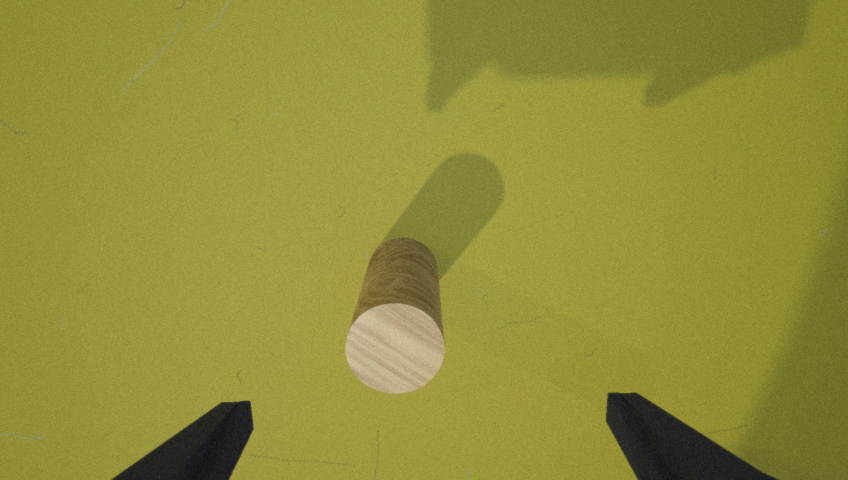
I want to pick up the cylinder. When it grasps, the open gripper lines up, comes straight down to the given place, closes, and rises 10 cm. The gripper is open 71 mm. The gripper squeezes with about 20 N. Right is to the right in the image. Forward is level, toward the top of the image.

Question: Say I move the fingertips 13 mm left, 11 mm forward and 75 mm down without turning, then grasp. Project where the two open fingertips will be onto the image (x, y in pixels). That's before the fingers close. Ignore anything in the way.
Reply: [277, 254] and [496, 249]

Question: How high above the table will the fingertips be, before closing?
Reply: 42 mm

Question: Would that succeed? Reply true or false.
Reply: false

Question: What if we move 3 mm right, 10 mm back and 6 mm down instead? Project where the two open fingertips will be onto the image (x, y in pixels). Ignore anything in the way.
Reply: [277, 437] and [605, 430]

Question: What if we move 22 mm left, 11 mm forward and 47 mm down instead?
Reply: [219, 284] and [476, 278]

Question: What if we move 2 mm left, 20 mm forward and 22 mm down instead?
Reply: [266, 281] and [575, 274]

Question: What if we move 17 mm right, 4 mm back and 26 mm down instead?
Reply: [351, 371] and [638, 364]

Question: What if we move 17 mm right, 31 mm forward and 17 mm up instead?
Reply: [314, 298] and [764, 287]

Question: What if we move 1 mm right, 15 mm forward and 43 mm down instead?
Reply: [298, 274] and [563, 268]

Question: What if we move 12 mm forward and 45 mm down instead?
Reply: [296, 283] and [557, 277]

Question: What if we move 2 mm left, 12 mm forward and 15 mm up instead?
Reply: [211, 401] and [629, 391]
